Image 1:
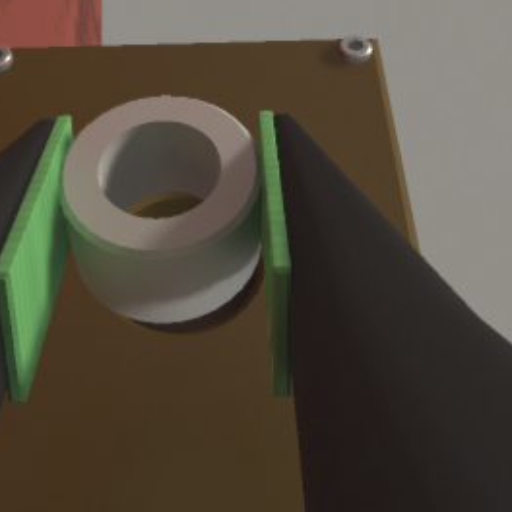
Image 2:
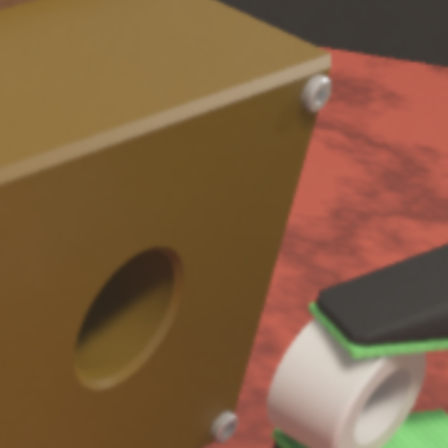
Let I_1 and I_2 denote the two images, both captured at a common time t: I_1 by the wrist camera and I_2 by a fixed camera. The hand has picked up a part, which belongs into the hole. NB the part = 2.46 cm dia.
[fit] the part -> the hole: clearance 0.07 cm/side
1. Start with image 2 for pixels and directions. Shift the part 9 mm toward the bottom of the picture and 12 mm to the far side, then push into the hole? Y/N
No. That move goes the wrong way. Shift the part 9 mm toward the bottom of the picture and 12 mm to the near side. Then guide it straight in.
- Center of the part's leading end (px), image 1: [168, 236]
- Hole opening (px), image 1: [180, 257]
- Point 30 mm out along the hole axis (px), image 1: [167, 139]
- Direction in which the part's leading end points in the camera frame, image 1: [0.03, 0.72, 0.69]
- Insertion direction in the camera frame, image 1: [0.03, 0.72, 0.69]
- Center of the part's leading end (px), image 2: [313, 366]
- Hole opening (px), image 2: [130, 318]
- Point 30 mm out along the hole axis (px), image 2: [263, 400]
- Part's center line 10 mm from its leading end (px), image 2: [360, 394]
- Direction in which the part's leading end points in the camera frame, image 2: [-0.65, -0.50, 0.57]
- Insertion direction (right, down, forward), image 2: [-0.65, -0.50, 0.57]
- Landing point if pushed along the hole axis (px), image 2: [186, 292]
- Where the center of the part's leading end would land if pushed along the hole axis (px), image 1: [181, 344]
